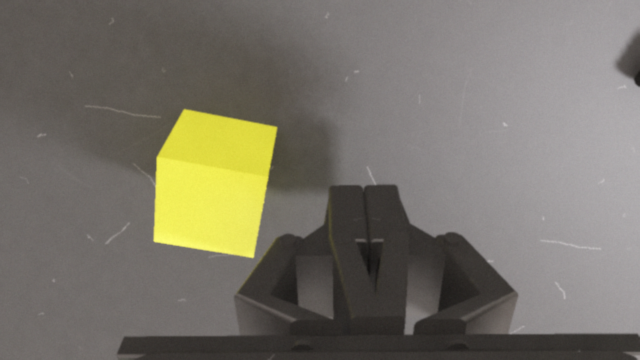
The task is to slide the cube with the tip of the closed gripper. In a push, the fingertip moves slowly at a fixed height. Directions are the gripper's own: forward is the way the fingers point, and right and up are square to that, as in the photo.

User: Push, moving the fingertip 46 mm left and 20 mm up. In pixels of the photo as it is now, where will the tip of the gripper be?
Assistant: (218, 168)

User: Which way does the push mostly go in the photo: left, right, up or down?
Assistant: left

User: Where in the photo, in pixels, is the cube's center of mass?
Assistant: (217, 181)

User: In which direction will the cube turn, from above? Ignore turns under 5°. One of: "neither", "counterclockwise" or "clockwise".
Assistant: counterclockwise

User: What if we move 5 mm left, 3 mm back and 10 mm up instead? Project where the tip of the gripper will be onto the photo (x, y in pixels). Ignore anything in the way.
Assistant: (347, 199)
